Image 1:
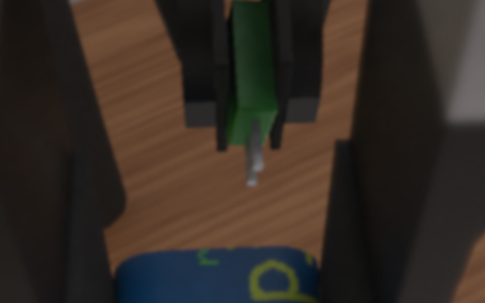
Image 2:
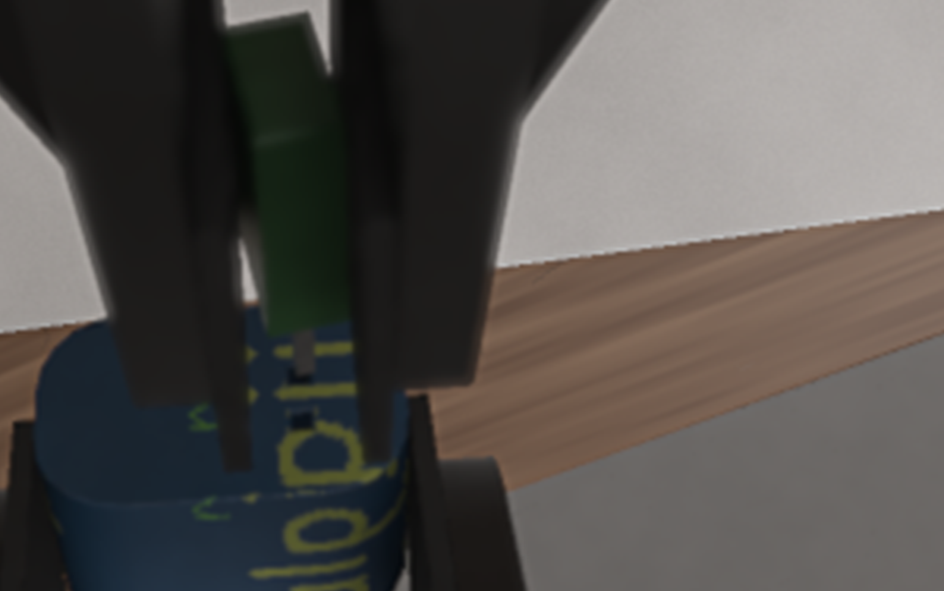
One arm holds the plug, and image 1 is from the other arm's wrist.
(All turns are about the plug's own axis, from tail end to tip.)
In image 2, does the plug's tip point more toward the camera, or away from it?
away
